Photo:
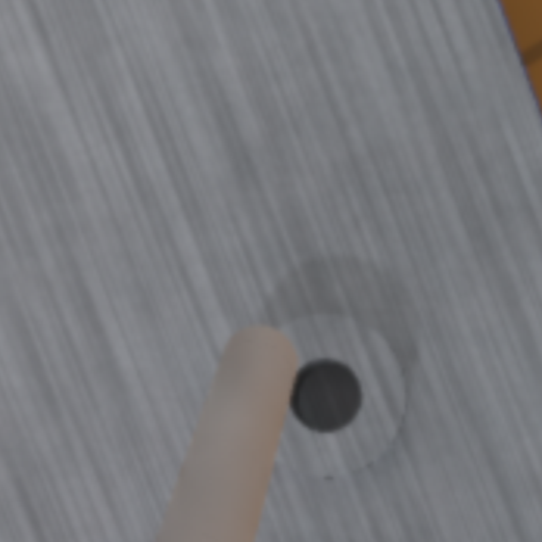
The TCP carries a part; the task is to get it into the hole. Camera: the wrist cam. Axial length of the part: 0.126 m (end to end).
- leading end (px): [259, 361]
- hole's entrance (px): [325, 395]
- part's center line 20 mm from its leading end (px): [239, 429]
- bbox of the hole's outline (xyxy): [288, 358, 362, 432]
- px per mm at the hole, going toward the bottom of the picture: 9.7
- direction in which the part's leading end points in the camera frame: [-0.01, -0.39, 0.92]
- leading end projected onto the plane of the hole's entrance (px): [287, 377]
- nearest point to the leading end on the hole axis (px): [303, 382]
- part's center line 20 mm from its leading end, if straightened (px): [236, 348]
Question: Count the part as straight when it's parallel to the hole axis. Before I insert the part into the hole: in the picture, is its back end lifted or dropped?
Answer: Dropped
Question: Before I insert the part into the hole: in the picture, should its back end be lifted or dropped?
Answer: Lifted
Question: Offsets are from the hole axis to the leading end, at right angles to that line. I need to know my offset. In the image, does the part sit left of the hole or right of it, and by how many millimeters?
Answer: Left of it, 4 mm
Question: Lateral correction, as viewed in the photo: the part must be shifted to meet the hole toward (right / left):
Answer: Right
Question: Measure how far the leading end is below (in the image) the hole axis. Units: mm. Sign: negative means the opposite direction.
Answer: -2
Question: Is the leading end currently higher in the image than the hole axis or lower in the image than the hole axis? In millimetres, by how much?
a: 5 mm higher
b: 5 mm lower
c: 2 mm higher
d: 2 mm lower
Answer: c
